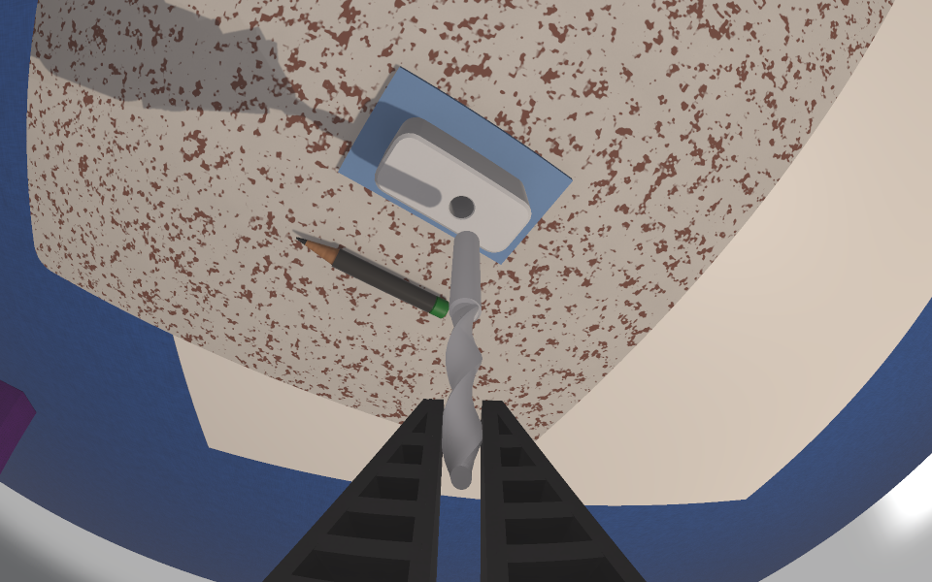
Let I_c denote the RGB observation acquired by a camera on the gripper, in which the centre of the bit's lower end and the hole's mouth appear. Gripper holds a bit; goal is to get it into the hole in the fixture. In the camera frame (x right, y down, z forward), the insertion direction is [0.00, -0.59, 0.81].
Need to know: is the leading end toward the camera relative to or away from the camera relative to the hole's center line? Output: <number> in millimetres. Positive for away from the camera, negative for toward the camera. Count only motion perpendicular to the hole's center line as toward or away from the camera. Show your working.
Leading end at (466, 240), hole at (461, 207)
Gap along the axis ≈ 24.4 mm
Pushed straight in, it lands at (466, 212)
Its miss has a component of 5.1 px away from the camera
Scale that way ≈ 2.03 px/mm
Offset = 5.1 / 2.03 = 2.5 mm
So: 2.5
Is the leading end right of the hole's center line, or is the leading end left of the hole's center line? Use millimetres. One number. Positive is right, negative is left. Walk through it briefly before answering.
Leading end at (466, 240), hole at (461, 207)
Gap along the axis ≈ 24.4 mm
Pushed straight in, it lands at (466, 212)
Its miss has a component of 5.1 px right
Scale that way ≈ 2.28 px/mm
Offset = 5.1 / 2.28 = 2.2 mm
So: 2.2
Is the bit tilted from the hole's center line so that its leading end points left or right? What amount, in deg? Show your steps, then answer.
Leading end at (466, 240)
50 mm back along its center line: (464, 319)
If it were straight, that would be at (467, 325)
The difference has a component of 2.4 px left
At about 3.34 px/mm, that's 2.4 / 3.34 = 0.7 mm
Its tail end leans asin(0.7 / 50) = 1° that way, so its leading end points right
So: right, 1°
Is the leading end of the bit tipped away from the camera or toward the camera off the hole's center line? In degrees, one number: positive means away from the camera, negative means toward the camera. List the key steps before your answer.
If it were straight, the bit would be seen about 30° from end-on
It's seen about 28° from end-on
Its tail end leans 30 - 28 = 2° toward the camera, so its leading end points away from the camera
So: 2
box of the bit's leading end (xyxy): [456, 231, 476, 249]
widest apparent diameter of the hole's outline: 25 px
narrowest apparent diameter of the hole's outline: 22 px
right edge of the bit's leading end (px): (476, 241)
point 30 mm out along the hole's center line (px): (460, 242)
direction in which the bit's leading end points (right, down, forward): [0.02, -0.55, 0.84]
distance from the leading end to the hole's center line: 3.4 mm
